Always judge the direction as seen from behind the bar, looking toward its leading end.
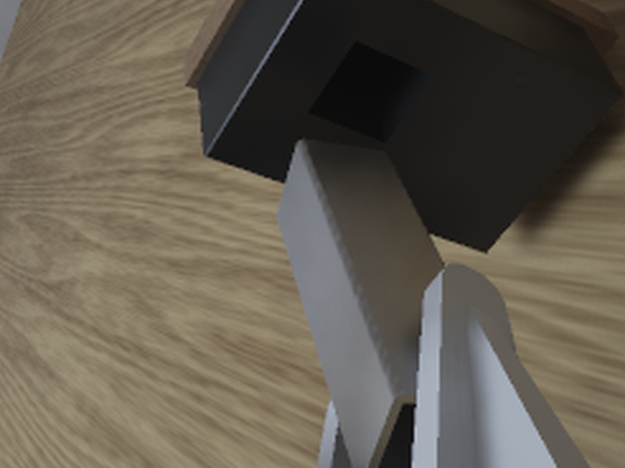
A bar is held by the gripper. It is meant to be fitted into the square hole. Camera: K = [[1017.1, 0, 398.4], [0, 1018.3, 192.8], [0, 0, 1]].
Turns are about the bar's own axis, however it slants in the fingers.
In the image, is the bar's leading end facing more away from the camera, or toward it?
Away
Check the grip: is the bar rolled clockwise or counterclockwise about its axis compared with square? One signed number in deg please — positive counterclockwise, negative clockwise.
14
